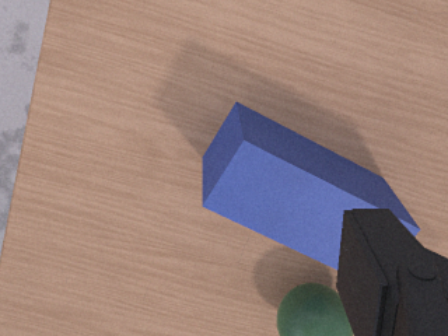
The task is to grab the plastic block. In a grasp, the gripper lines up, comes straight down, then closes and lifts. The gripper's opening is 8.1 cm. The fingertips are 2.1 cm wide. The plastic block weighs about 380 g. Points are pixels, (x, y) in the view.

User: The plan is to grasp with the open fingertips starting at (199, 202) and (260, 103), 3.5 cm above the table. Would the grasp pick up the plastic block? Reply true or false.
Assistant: true
